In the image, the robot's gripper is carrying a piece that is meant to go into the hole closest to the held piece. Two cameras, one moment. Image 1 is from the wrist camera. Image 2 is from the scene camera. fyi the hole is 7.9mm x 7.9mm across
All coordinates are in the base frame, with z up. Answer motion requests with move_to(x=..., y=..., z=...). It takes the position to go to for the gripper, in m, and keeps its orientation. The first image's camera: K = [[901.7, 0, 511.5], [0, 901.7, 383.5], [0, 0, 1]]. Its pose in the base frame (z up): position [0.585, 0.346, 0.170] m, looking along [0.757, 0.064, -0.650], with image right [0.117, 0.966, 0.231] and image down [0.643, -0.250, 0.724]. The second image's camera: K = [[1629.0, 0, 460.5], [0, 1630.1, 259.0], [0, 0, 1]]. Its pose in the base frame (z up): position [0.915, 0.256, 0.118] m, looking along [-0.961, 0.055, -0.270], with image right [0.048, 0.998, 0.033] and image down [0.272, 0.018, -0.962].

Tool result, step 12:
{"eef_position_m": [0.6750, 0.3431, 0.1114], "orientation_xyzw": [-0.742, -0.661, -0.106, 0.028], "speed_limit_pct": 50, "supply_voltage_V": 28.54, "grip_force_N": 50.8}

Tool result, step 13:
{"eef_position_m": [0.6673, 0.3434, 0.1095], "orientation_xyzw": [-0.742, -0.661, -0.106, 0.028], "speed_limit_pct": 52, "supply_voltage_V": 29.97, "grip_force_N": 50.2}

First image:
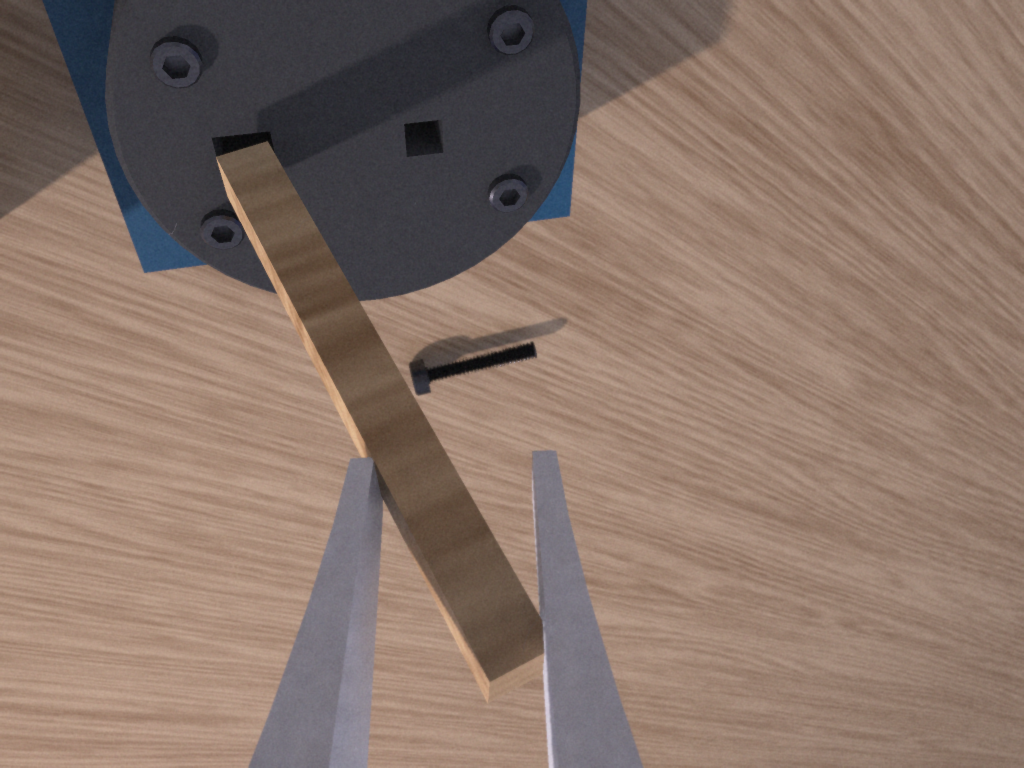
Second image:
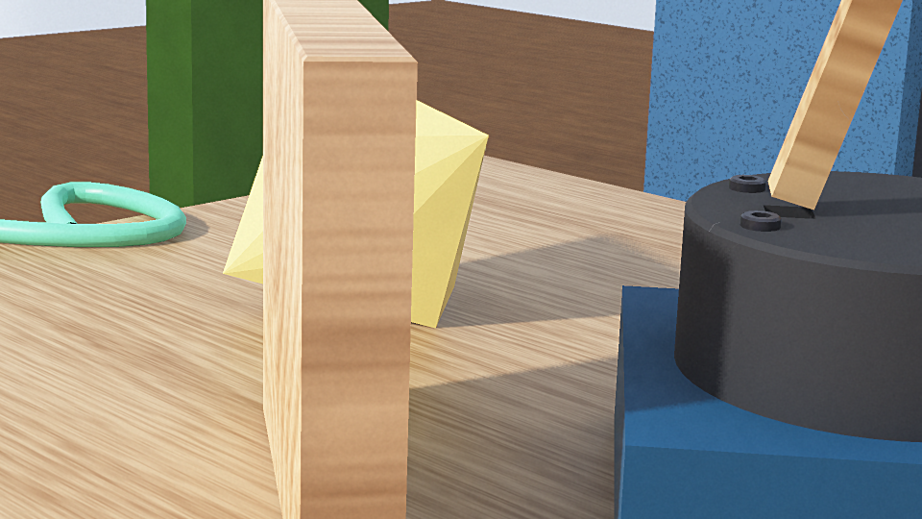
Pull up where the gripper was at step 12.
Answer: [0.6750, 0.3431, 0.1114]

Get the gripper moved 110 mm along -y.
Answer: move_to(x=0.6673, y=0.2334, z=0.1095)
